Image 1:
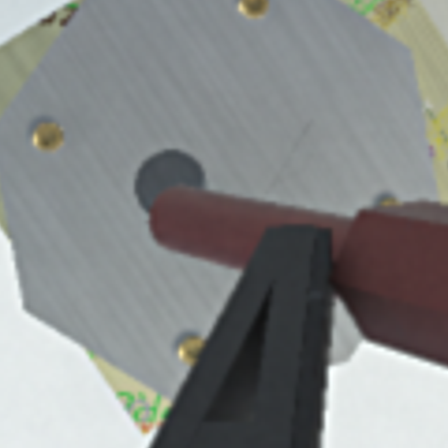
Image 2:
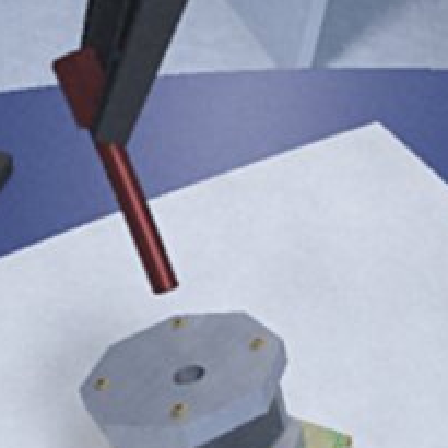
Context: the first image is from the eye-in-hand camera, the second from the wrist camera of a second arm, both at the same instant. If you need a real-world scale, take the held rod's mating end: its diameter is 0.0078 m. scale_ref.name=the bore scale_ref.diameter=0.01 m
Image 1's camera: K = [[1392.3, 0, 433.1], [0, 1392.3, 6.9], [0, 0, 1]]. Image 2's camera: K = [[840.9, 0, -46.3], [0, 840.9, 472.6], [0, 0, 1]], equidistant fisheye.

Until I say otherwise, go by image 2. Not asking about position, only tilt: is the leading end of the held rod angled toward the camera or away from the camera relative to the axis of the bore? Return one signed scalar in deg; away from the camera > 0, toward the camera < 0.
-19
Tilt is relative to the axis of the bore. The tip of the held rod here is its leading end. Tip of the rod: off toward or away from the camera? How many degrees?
Toward, 19°
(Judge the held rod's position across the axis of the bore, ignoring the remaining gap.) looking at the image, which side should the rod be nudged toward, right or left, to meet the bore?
left
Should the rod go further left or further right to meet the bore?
left
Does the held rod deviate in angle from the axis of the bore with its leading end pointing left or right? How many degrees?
2 degrees right
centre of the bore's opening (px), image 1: (170, 185)
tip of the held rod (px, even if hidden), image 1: (177, 218)
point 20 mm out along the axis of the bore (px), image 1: (179, 200)
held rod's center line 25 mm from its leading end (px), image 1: (269, 239)
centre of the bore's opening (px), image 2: (188, 374)
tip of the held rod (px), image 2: (167, 291)
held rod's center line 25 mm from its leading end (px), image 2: (134, 206)
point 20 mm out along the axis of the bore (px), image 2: (170, 316)
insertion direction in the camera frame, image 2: [0.40, 0.76, 0.52]
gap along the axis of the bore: 27.9 mm
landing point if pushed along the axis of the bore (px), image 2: (193, 374)
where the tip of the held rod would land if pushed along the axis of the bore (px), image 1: (165, 194)
